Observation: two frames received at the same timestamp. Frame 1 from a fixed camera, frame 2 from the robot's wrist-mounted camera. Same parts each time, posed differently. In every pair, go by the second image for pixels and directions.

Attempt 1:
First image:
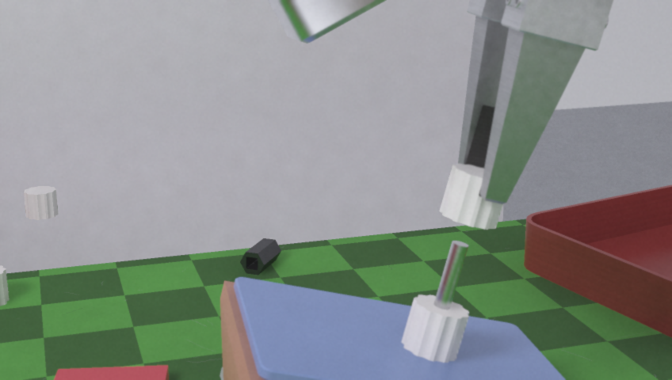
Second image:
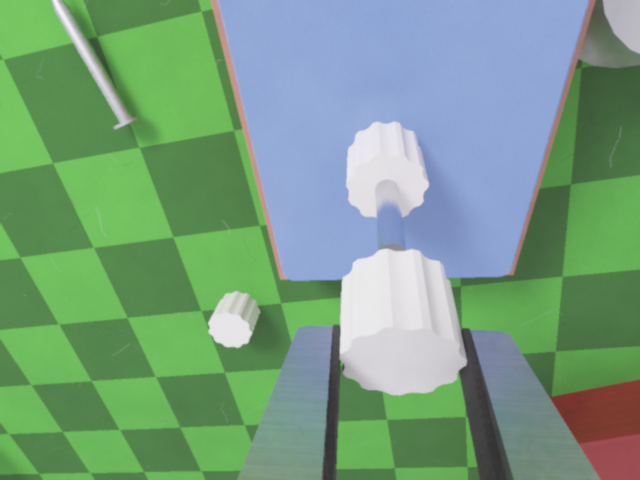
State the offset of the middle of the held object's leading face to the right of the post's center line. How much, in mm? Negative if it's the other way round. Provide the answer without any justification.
0.0

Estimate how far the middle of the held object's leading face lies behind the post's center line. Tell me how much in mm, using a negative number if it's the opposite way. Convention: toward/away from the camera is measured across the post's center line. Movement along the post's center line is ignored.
0.0

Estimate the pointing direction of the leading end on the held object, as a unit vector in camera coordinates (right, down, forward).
[0.09, -0.67, 0.73]

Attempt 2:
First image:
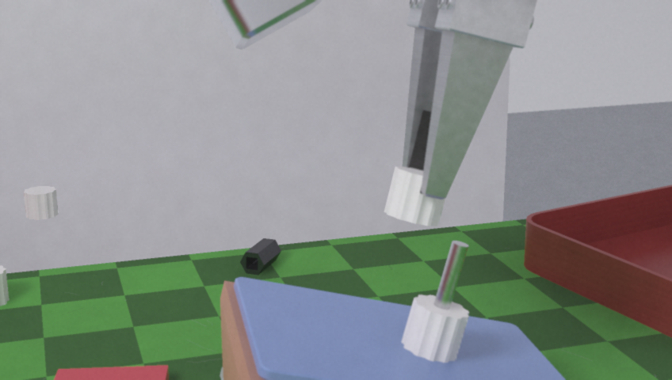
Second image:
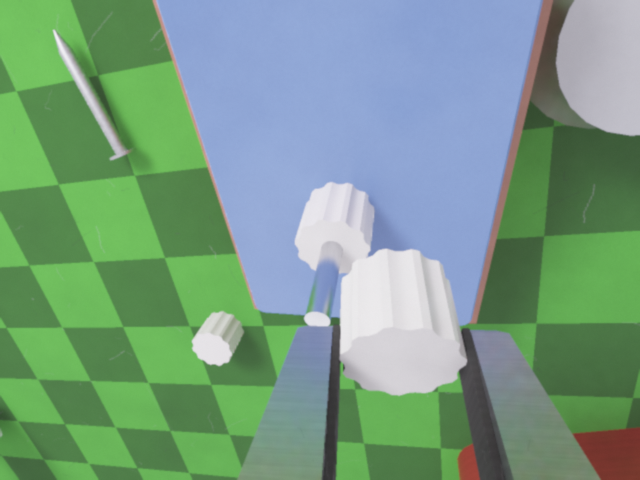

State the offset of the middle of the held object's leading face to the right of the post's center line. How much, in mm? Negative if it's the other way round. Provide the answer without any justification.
14.1

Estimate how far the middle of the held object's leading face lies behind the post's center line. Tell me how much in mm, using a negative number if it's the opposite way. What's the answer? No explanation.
-15.1

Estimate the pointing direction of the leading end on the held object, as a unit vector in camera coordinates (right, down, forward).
[0.08, -0.67, 0.74]

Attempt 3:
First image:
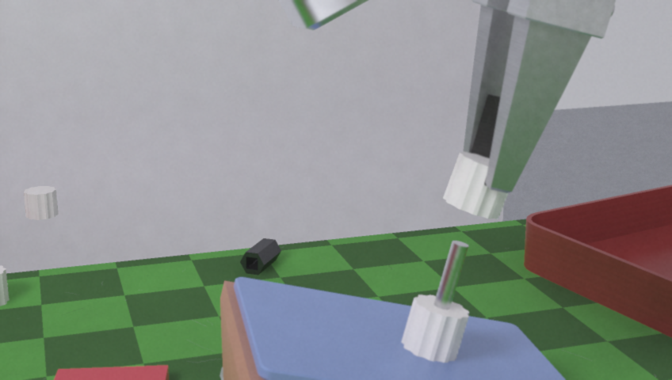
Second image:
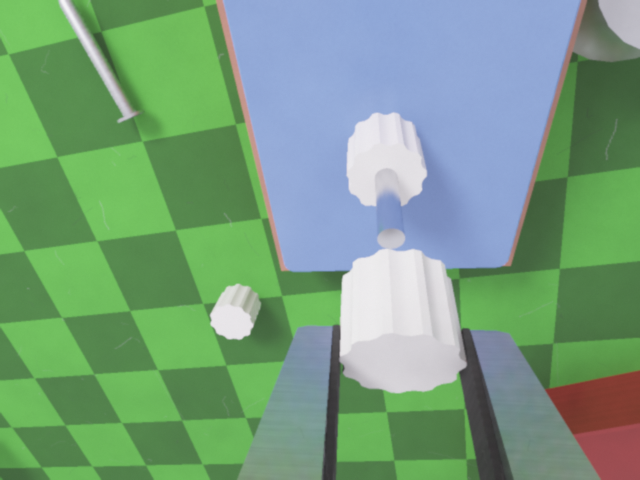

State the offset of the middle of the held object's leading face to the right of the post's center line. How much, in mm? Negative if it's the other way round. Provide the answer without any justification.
0.1

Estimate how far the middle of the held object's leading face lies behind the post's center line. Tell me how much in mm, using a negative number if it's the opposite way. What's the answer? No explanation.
0.0

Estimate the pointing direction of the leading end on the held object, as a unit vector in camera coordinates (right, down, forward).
[0.08, -0.72, 0.69]

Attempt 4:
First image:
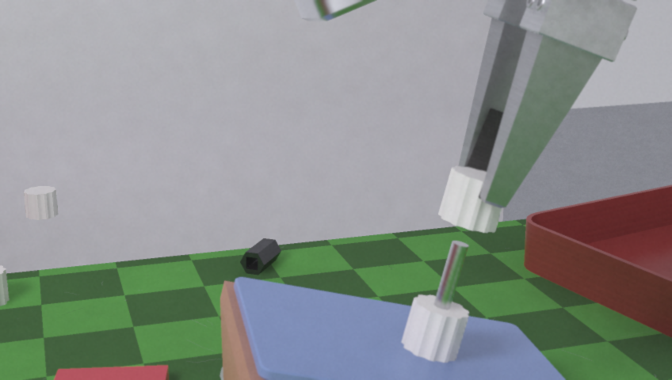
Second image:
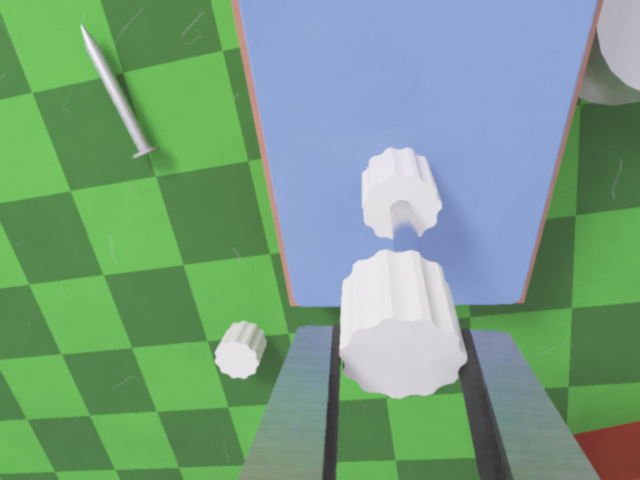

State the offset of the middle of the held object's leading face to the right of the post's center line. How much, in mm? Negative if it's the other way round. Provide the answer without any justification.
-3.5

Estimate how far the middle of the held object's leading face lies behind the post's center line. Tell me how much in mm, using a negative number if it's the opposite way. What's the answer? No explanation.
-2.0

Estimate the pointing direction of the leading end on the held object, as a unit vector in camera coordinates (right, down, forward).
[0.09, -0.59, 0.80]
